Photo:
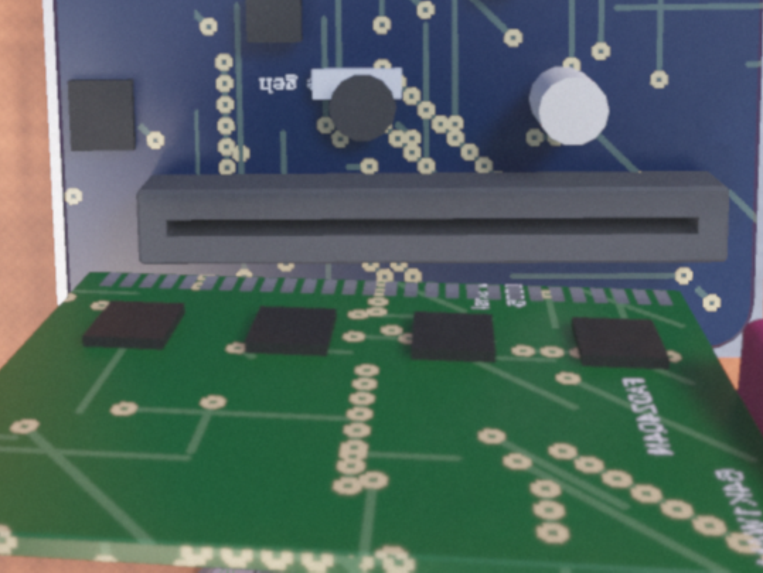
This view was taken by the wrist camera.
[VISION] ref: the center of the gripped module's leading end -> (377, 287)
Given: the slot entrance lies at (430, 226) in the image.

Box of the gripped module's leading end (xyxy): [99, 270, 669, 305]
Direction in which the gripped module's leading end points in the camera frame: [0.09, -0.13, 0.99]
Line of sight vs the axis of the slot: 18°
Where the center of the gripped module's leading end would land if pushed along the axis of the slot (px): (377, 246)
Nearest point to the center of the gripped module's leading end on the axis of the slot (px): (436, 266)
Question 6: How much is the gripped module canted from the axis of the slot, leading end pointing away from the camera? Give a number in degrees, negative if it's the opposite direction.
-1
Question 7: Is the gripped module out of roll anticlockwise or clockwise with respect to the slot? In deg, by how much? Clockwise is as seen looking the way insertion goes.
Clockwise, 1°
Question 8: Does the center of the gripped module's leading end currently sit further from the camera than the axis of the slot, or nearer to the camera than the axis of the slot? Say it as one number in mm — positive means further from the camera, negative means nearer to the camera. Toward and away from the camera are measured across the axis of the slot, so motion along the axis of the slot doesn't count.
2
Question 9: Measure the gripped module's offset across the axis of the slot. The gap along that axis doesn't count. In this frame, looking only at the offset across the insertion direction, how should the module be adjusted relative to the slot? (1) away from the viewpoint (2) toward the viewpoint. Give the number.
2
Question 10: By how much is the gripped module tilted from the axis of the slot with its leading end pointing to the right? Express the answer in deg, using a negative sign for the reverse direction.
4
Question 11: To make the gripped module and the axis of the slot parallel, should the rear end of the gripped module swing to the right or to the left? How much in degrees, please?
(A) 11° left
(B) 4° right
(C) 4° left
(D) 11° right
B
